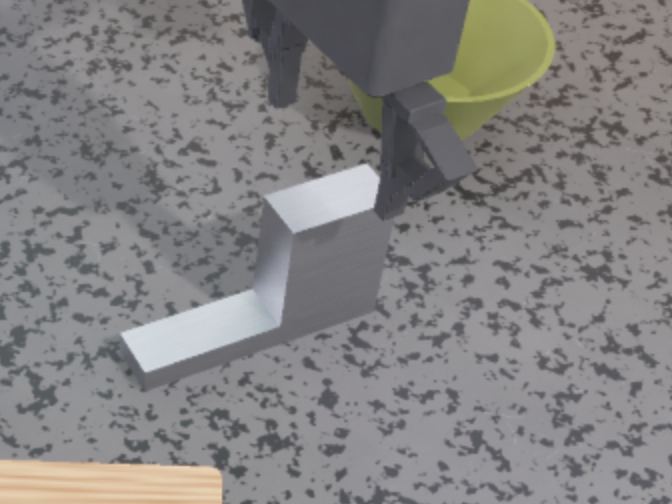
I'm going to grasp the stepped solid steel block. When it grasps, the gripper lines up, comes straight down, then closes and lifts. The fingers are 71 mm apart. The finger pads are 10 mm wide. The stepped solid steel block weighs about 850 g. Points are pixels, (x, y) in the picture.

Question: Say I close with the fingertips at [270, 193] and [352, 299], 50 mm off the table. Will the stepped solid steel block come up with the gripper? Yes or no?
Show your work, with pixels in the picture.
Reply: Way in: clear.
The fingers overlap it by 18 mm from their tips.
Width at the pads: 26 mm
Once gripped, the pads press on it head-on.
Weight: about 850 g
Center of mass: [297, 272], 1 mm horizontally from the middle of where it's gripped
The pads can hold that.
Answer: Yes
